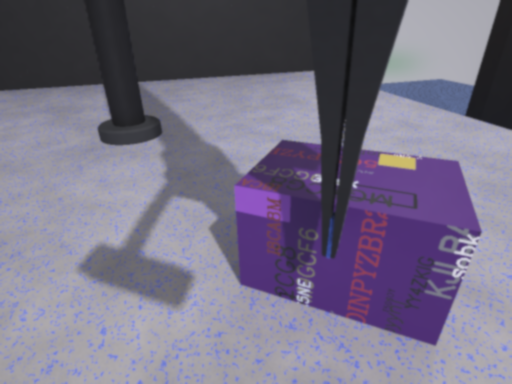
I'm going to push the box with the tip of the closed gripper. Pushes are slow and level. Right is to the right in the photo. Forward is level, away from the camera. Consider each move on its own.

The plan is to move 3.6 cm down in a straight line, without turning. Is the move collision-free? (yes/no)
yes

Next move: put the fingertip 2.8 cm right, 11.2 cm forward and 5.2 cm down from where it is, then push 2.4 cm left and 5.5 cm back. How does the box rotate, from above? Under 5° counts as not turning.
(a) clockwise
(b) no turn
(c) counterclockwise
c

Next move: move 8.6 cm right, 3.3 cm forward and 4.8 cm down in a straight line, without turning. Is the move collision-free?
No

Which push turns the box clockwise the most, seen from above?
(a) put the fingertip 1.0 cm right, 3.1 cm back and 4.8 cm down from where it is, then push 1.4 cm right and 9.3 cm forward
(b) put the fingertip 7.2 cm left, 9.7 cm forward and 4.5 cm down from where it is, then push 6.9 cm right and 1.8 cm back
(b)

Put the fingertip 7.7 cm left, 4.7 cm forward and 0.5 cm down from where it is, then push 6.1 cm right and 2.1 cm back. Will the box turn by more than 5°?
Yes.

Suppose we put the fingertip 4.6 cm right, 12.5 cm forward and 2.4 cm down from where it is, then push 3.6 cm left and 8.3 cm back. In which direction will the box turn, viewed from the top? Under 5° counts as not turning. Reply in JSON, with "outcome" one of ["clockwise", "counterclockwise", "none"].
{"outcome": "counterclockwise"}

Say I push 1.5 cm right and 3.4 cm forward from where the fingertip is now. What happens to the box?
It slides along with almost no turn.

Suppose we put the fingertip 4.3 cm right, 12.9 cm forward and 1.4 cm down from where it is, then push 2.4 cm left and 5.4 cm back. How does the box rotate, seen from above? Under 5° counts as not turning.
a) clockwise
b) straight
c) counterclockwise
c

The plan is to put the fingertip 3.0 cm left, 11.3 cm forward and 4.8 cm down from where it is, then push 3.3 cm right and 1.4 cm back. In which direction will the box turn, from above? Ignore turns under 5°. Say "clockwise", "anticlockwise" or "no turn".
clockwise

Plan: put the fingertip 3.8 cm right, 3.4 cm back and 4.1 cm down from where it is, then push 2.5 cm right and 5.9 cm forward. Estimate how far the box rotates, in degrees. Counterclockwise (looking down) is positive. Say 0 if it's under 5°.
24

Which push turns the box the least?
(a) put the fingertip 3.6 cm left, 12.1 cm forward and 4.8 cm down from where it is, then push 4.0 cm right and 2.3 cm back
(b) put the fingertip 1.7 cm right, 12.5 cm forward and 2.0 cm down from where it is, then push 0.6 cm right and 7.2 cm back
(b)
